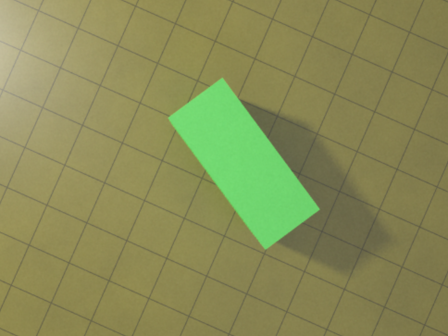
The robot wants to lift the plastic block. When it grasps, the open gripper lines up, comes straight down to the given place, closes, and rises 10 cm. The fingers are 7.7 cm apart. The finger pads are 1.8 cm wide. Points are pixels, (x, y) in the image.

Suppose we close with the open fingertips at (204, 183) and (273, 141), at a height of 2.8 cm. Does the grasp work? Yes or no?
Yes
